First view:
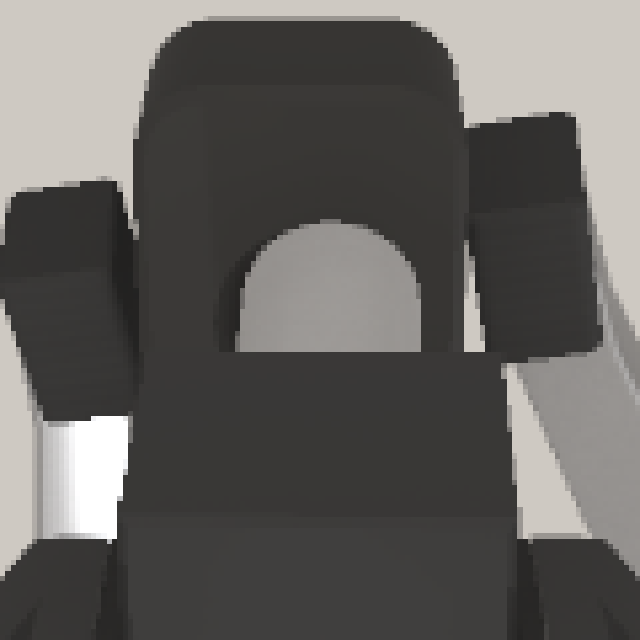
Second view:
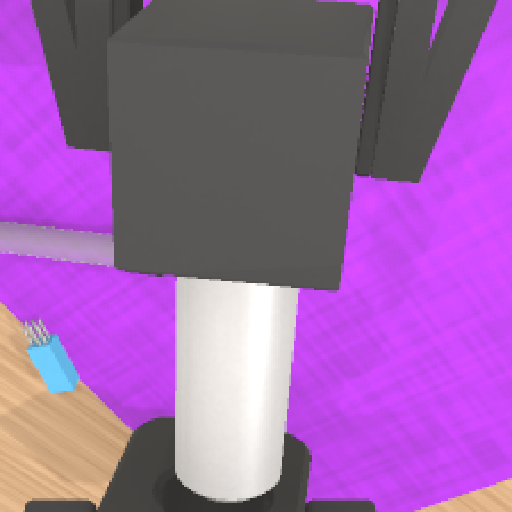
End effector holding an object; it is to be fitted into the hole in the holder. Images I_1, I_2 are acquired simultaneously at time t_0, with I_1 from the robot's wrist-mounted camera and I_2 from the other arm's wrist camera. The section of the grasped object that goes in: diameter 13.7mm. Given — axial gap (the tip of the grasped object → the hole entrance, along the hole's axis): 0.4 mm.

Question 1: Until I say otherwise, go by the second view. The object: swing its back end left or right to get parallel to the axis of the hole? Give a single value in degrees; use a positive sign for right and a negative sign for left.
1
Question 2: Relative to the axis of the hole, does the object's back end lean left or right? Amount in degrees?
Left, 1 degree
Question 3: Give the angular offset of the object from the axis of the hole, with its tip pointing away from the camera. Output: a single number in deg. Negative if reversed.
3
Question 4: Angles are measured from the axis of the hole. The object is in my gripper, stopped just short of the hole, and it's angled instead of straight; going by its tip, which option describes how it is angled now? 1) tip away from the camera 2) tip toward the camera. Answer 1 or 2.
1
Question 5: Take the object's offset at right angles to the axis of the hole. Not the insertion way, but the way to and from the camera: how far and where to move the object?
2 mm closer to the camera
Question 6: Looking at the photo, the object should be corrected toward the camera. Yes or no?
Yes
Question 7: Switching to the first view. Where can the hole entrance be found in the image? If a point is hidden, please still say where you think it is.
(314, 323)
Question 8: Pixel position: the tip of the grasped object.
(331, 294)
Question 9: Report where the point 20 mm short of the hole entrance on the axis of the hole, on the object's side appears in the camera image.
(312, 430)
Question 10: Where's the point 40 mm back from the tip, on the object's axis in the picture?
(322, 559)
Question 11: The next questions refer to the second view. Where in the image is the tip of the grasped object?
(227, 479)
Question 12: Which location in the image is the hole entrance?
(213, 492)
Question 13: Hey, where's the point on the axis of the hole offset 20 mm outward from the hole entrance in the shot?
(223, 350)
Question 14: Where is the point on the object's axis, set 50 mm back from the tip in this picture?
(249, 68)
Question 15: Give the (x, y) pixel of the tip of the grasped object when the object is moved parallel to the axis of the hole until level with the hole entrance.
(227, 482)
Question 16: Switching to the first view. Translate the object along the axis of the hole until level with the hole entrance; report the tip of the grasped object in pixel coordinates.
(331, 291)
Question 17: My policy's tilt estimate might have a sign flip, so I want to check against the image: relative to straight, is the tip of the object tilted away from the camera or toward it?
The tip is tilted toward the camera.
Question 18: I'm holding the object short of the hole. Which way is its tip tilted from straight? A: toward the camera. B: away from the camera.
A
